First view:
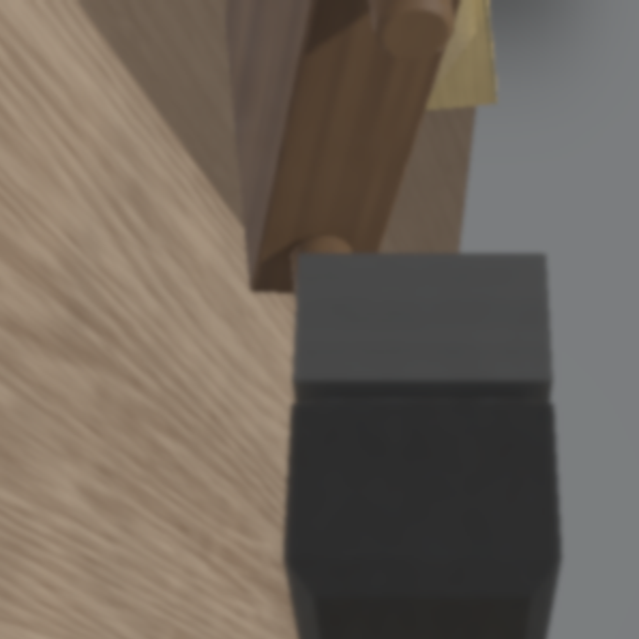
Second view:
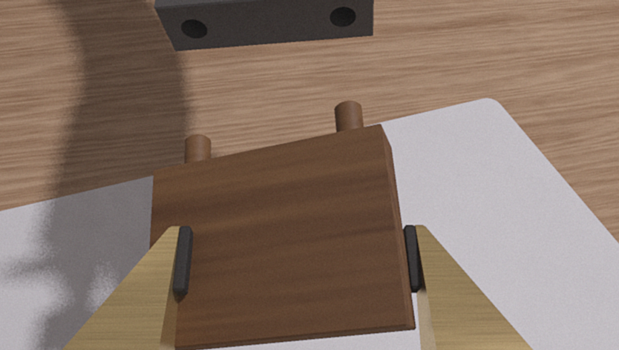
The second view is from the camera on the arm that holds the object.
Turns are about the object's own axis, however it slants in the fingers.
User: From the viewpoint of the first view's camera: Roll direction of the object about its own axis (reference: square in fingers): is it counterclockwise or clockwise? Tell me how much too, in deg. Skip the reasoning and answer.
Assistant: Clockwise, 20 degrees
